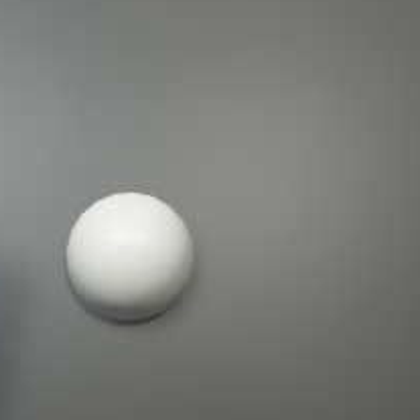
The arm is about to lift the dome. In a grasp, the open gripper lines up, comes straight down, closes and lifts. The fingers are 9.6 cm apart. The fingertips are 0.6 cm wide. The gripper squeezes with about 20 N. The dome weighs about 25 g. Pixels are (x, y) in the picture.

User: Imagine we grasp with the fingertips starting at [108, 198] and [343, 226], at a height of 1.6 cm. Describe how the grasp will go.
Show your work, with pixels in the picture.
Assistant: Way in: a finger hits the dome at [104, 205].
Answer: A finger hits the dome on the way in.
